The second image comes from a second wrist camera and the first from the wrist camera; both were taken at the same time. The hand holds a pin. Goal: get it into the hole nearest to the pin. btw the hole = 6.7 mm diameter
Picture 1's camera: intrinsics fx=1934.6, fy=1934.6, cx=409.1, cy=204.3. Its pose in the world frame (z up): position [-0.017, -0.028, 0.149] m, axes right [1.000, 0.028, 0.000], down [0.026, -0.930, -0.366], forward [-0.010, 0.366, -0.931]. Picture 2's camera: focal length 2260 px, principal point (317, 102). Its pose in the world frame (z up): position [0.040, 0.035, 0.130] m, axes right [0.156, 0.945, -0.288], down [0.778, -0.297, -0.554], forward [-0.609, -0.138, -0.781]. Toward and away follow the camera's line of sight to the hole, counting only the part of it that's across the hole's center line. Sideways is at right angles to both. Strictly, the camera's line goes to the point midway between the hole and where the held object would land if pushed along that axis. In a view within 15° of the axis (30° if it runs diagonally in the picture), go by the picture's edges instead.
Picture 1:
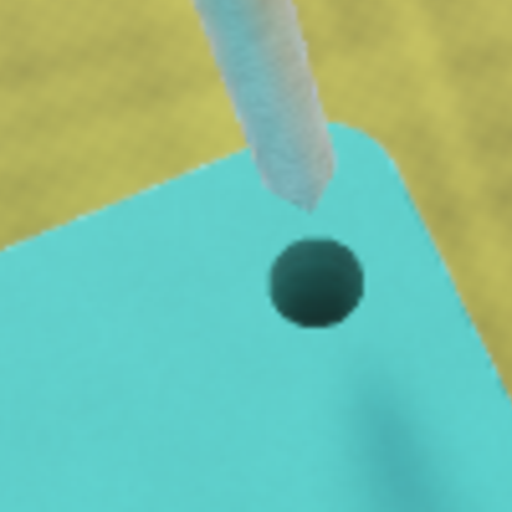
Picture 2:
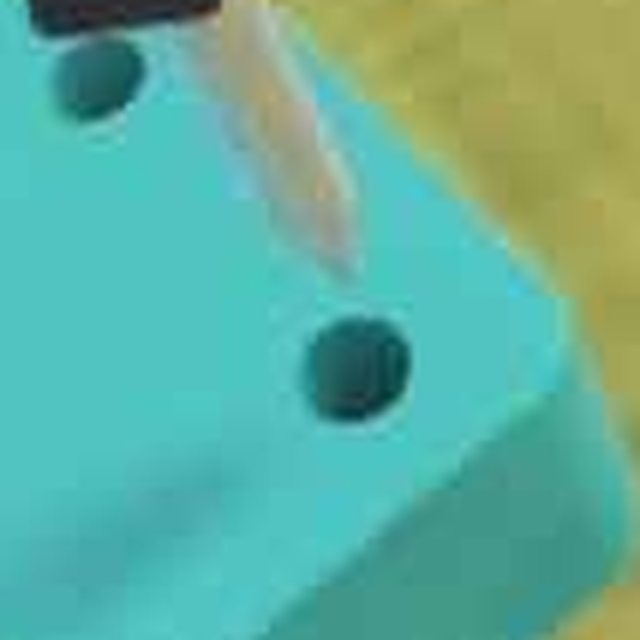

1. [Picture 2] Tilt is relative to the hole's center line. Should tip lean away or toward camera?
away
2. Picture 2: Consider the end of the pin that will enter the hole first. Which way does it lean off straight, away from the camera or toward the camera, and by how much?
Toward the camera, 4°
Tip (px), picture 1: (310, 206)
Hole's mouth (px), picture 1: (316, 282)
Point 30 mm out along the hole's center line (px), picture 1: (291, 99)
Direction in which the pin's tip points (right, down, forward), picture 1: [0.07, 0.37, 0.93]
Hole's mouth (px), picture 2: (353, 369)
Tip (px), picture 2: (348, 279)
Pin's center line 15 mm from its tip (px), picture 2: (257, 103)
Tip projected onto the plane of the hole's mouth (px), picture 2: (391, 356)
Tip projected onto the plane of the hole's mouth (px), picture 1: (316, 251)
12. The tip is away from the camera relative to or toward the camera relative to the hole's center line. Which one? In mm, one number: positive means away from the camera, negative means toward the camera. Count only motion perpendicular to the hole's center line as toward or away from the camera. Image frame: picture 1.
2.2
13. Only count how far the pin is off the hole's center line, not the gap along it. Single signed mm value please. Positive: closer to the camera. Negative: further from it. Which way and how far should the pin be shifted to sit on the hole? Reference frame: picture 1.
2.2
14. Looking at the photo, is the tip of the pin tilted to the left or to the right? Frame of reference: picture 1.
To the right.
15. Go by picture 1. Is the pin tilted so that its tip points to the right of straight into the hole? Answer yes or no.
yes
